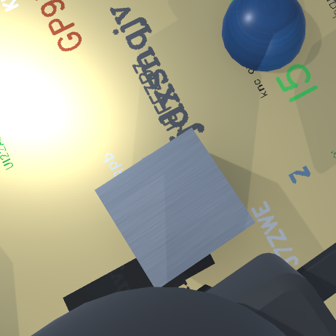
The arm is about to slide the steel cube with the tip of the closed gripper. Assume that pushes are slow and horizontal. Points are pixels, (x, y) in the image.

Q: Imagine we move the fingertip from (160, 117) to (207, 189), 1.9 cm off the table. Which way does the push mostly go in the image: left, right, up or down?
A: down

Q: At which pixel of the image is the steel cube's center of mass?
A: (181, 206)

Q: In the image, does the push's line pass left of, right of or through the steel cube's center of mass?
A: Right of it

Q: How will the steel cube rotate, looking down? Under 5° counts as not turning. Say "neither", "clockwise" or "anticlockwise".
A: clockwise
